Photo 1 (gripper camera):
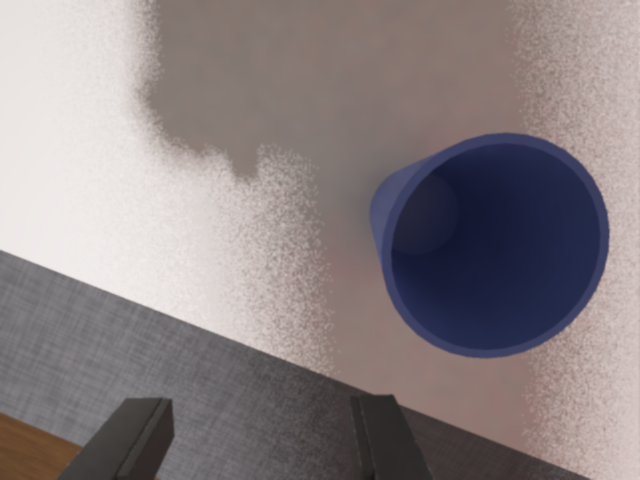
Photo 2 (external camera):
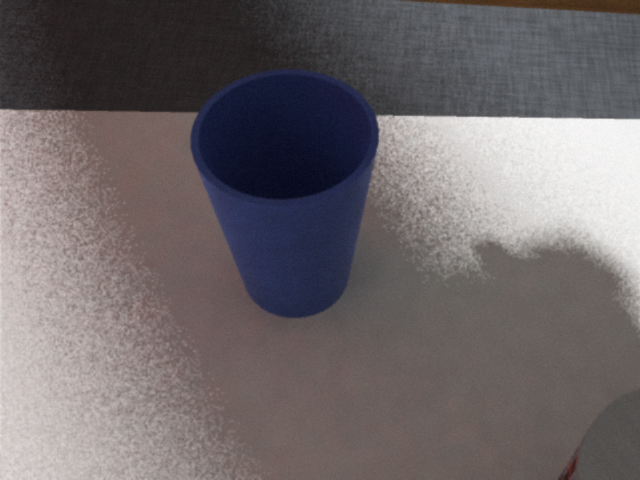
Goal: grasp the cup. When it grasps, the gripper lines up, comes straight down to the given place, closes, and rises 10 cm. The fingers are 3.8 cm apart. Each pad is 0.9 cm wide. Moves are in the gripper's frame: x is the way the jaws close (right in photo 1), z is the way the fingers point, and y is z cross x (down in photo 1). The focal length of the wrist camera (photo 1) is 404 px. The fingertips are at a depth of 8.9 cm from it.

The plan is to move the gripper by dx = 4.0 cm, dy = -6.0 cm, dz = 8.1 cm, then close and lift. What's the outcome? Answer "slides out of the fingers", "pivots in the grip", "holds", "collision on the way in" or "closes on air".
collision on the way in

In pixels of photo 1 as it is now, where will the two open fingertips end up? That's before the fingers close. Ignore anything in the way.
(334, 148) and (431, 148)

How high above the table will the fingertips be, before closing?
8.6 cm
